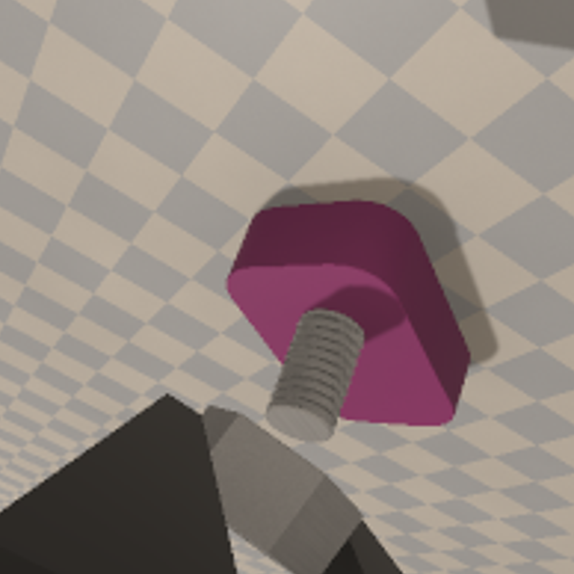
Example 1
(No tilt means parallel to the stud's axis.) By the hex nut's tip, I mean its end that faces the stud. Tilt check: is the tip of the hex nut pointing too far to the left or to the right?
right
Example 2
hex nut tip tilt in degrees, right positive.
17.1
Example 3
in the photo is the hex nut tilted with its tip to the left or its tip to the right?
right
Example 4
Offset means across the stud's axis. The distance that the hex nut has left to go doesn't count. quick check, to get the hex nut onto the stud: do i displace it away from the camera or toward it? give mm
away from the camera, 47 mm
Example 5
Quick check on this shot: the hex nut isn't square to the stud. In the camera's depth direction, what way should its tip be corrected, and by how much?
Away from the camera, 13.5°
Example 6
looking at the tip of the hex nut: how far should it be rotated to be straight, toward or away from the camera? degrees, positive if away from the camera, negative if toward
+13.5°
